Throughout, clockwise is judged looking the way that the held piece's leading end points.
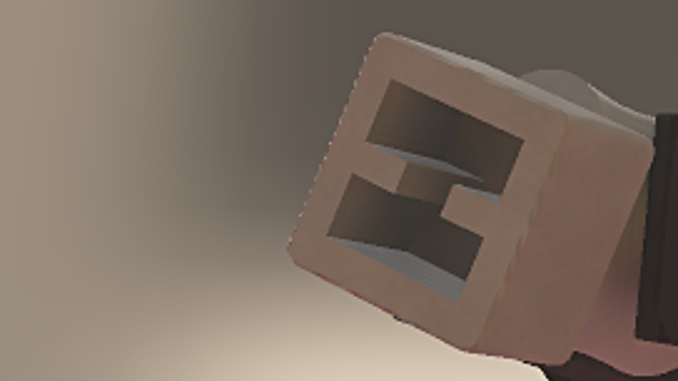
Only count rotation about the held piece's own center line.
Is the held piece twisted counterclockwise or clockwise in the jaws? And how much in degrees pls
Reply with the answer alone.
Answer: 19 degrees counterclockwise
